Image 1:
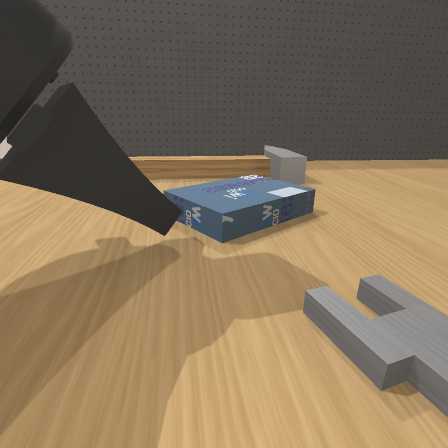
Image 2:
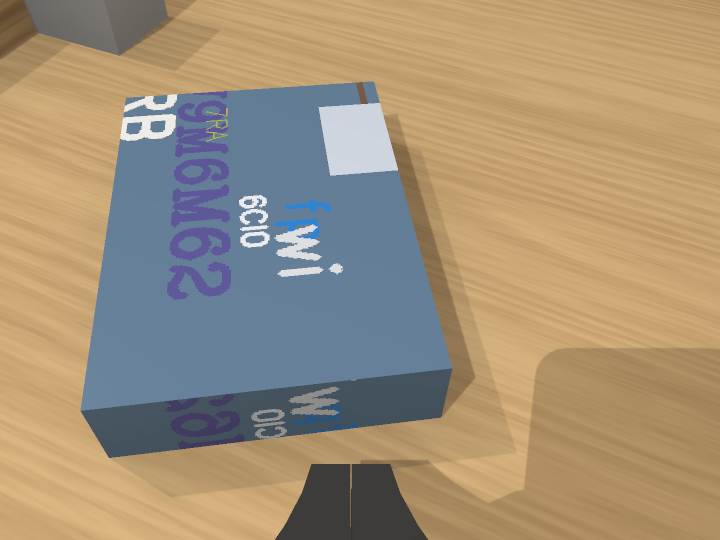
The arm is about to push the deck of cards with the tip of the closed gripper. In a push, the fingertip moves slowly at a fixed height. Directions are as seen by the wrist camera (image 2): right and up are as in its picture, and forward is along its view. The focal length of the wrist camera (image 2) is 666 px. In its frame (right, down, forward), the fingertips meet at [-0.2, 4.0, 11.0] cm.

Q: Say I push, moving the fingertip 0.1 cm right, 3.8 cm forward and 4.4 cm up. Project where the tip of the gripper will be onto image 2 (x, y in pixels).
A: [358, 250]

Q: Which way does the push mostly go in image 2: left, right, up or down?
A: up

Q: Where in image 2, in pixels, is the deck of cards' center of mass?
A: [264, 237]

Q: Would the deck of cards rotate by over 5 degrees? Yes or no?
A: Yes
